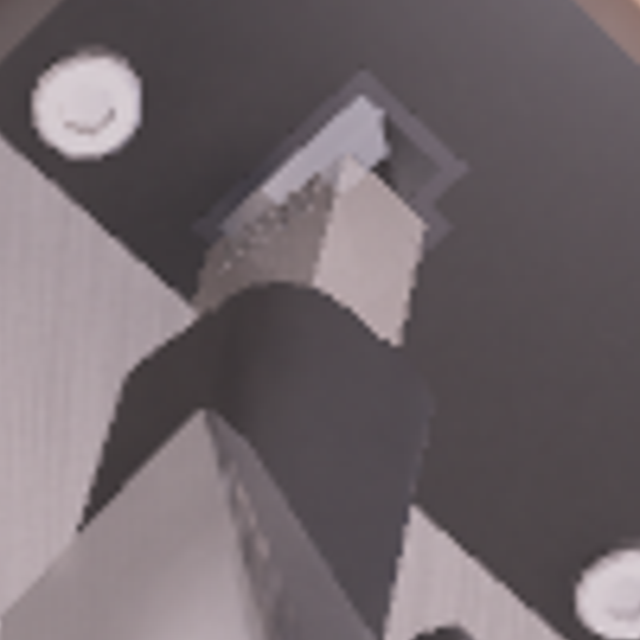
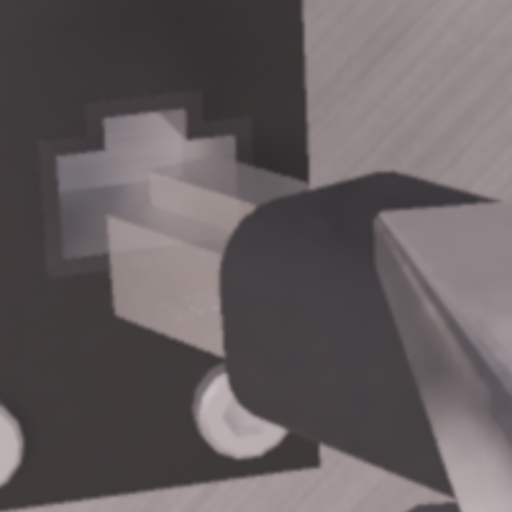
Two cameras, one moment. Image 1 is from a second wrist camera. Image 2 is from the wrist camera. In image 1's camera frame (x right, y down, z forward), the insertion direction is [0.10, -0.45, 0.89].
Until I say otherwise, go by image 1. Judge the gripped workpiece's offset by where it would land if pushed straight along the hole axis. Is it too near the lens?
Yes
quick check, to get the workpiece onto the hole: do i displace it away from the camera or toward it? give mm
away from the camera, 0.8 mm
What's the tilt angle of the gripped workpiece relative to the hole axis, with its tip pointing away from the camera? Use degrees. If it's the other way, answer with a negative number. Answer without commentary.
-13
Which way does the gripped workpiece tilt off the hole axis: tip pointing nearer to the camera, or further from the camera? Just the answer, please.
nearer
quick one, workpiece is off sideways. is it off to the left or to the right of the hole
to the left
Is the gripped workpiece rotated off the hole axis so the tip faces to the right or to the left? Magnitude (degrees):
16 degrees right
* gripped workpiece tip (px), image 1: (316, 232)
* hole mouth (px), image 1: (329, 197)
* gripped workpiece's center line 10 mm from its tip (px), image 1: (289, 338)
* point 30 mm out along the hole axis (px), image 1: (374, 408)
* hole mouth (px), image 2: (148, 196)
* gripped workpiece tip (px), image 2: (183, 244)
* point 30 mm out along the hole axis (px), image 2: (276, 341)
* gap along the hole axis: 6.8 mm
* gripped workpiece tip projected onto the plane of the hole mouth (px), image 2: (157, 214)
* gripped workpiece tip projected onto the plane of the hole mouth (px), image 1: (308, 190)
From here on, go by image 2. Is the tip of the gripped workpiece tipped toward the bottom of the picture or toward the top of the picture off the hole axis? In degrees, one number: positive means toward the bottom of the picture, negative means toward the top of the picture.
3
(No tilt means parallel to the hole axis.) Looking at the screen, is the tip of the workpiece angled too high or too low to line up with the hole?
Too low
